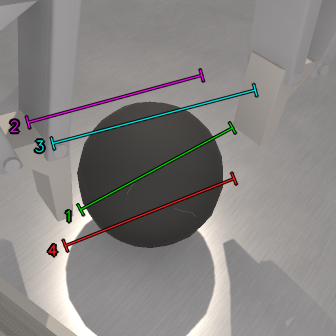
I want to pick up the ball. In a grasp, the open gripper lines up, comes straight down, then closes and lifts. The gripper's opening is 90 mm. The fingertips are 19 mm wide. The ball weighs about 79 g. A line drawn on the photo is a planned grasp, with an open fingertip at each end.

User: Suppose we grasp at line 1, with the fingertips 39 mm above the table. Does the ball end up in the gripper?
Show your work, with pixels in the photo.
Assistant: Open fingertips: [80, 209] and [232, 127]
Way in: clear.
The fingers overlap it by 24 mm from their tips.
Width at the pads: 60 mm
Once gripped, the pads press on it about 10° from head-on.
Weight: about 79 g
Center of mass: [149, 175], 5 mm horizontally from the middle of where it's gripped
The pads can hold that.
Answer: Yes.
